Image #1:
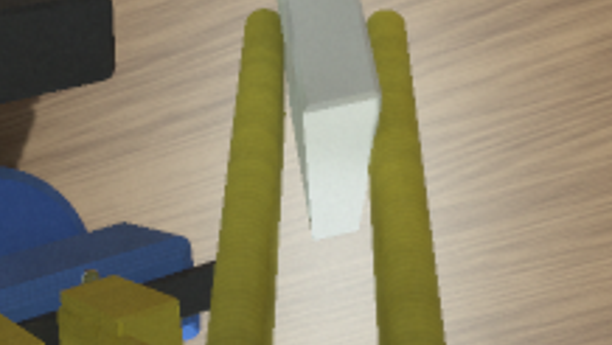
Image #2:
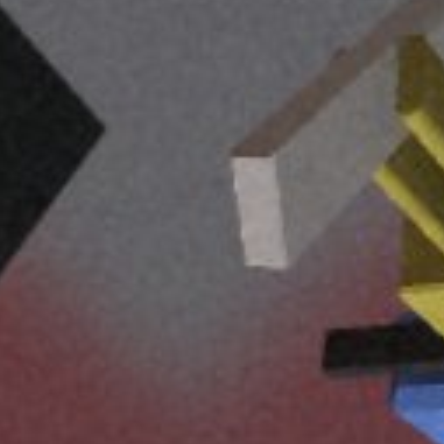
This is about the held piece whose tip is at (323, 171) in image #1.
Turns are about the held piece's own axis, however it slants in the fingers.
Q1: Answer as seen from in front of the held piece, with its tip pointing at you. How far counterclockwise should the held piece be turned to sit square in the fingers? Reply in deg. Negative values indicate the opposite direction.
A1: 12
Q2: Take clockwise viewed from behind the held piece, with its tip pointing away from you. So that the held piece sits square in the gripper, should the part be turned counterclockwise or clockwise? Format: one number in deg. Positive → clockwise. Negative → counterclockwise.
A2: 12
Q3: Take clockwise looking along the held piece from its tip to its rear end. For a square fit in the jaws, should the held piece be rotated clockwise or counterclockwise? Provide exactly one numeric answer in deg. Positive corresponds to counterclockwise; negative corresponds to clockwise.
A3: 12
